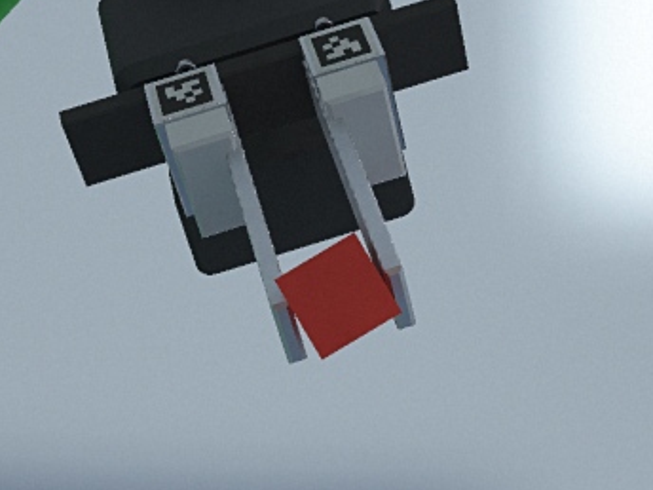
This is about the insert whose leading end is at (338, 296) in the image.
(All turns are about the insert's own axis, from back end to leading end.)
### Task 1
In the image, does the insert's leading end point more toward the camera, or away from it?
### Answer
Toward

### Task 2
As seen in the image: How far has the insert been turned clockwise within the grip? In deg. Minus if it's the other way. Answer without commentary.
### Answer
-13

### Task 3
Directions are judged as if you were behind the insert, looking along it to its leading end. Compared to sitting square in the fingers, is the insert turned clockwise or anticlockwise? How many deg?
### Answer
13° clockwise
